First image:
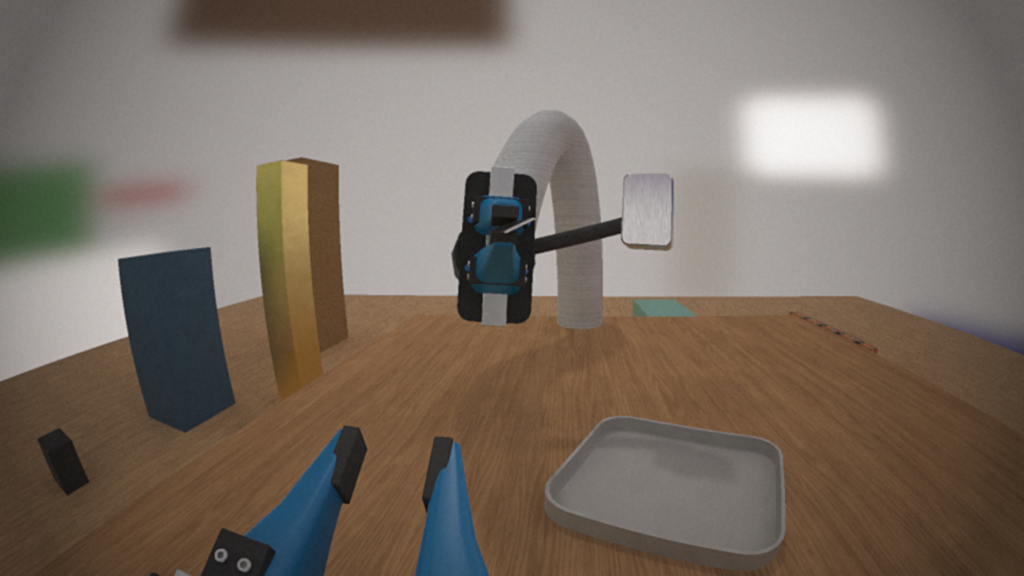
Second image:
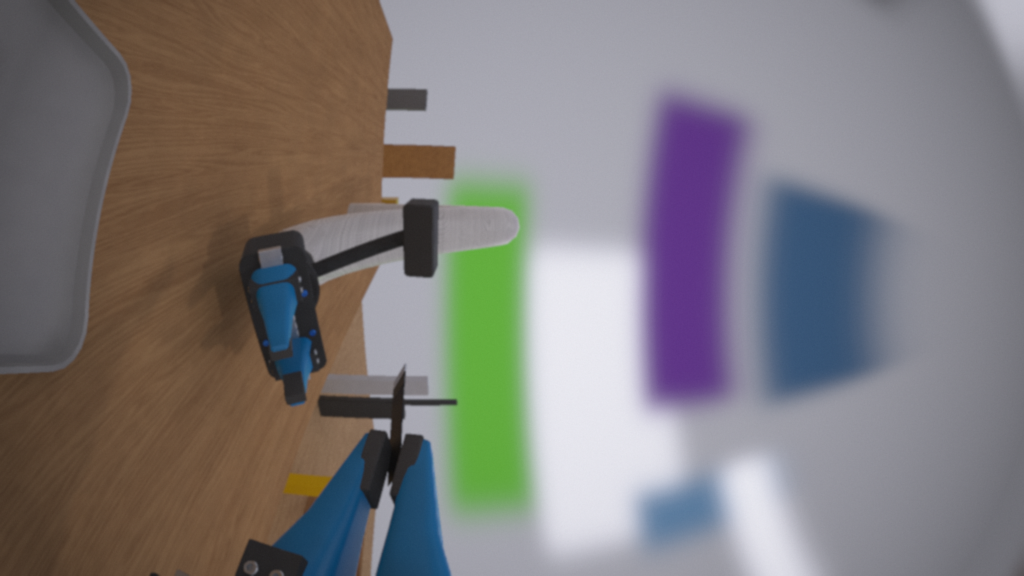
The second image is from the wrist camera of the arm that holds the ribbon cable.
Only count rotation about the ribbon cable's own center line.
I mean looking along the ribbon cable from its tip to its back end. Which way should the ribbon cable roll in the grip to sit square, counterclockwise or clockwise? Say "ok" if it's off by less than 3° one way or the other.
Clockwise
